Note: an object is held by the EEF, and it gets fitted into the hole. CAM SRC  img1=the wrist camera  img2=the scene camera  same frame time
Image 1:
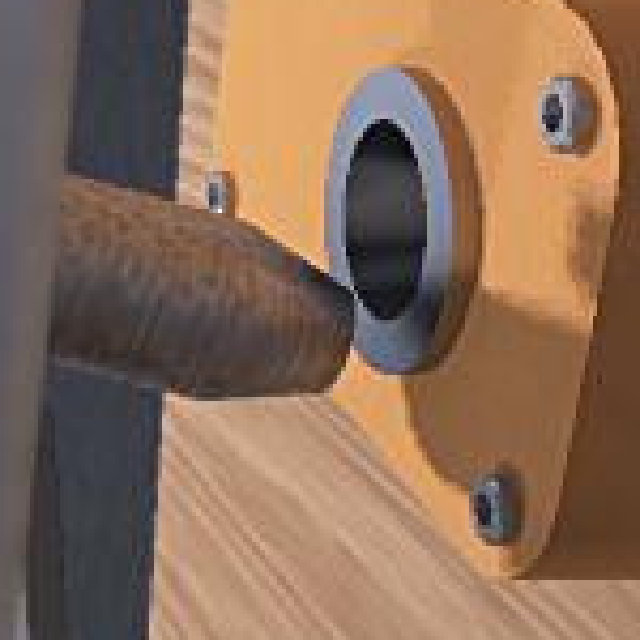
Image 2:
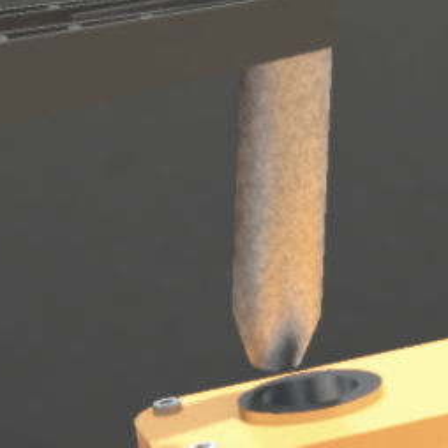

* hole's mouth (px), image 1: (382, 220)
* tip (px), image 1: (332, 340)
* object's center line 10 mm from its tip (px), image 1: (187, 301)
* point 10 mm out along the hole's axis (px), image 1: (235, 220)
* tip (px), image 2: (274, 359)
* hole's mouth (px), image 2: (310, 390)
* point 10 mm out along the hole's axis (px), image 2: (299, 322)
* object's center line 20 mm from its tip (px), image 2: (279, 231)
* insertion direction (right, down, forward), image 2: [0.15, 0.98, 0.14]
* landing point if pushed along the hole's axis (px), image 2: (278, 382)
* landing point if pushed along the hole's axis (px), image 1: (383, 340)
